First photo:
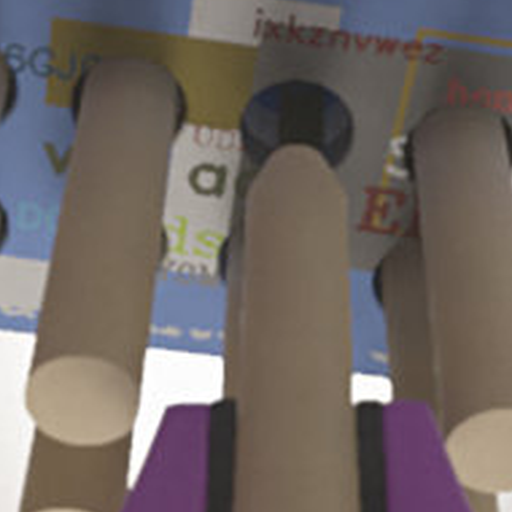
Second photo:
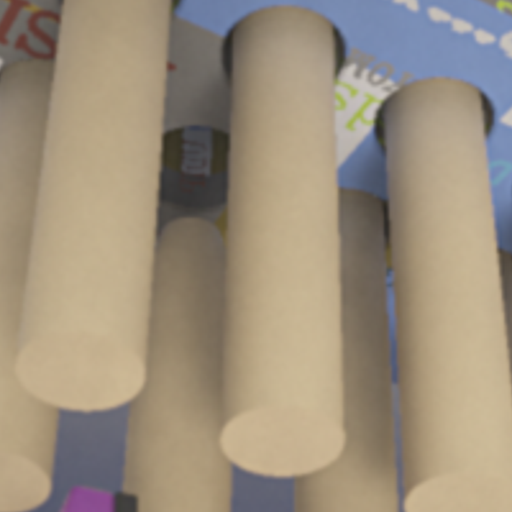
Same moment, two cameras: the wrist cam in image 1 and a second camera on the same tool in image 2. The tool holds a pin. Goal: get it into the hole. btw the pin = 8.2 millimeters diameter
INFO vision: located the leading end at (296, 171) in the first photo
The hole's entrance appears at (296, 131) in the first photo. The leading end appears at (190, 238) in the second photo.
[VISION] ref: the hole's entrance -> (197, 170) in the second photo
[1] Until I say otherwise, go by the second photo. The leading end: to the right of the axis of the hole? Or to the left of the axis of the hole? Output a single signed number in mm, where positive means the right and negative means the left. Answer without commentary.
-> 0
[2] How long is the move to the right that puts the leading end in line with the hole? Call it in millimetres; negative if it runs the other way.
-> 0
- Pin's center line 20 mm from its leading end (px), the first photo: (296, 321)
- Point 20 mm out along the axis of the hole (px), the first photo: (295, 270)
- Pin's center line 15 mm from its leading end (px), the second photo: (183, 377)
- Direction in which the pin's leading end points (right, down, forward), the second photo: [0.04, -0.81, 0.59]
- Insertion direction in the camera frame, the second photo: [0.04, -0.81, 0.59]
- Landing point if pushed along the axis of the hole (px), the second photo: (193, 176)
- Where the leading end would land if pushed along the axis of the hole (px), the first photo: (296, 123)
